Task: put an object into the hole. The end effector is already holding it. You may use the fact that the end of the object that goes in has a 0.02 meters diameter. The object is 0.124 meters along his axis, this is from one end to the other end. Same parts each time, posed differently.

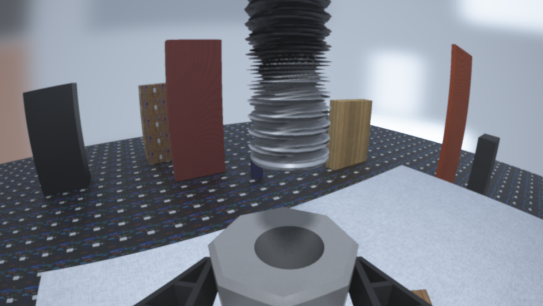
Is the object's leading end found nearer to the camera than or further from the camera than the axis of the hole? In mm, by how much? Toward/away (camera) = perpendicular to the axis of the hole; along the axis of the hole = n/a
nearer, 0.2 mm

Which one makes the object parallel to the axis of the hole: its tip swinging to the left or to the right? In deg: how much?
0°
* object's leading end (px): (289, 158)

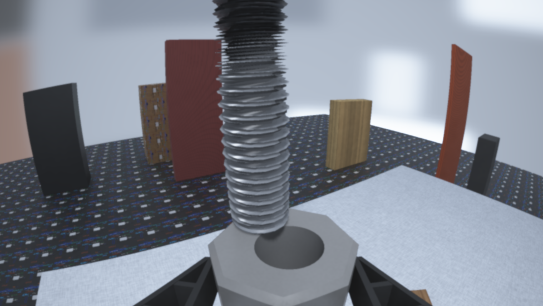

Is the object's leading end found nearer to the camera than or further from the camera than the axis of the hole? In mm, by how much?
further, 14.6 mm

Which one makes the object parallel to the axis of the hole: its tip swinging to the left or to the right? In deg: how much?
left, 1°
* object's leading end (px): (260, 217)

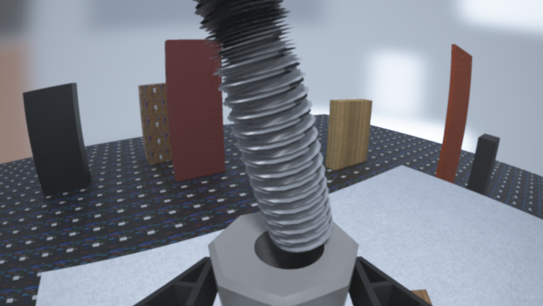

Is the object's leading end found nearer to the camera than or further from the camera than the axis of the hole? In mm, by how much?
further, 4.6 mm

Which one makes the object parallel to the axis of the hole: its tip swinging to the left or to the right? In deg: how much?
left, 13°
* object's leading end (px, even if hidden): (301, 229)

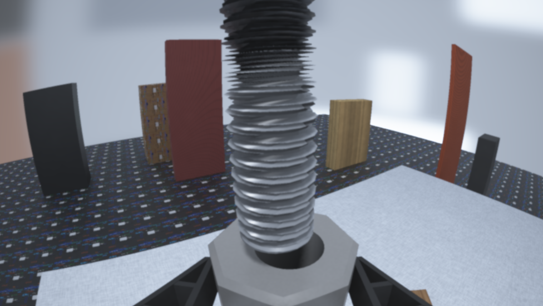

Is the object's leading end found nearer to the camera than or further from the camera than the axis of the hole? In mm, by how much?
nearer, 4.2 mm

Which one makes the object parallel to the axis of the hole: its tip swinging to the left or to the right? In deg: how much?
left, 1°
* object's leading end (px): (276, 231)

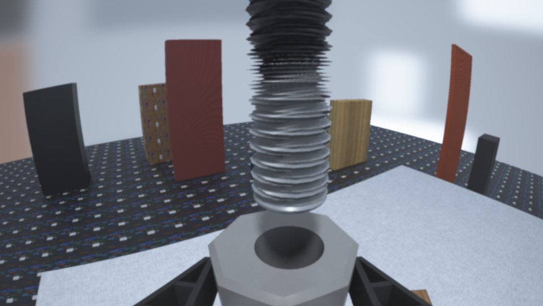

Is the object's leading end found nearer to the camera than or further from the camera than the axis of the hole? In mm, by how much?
0.0 mm

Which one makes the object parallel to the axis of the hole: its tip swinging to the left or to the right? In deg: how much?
0°
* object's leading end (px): (290, 196)
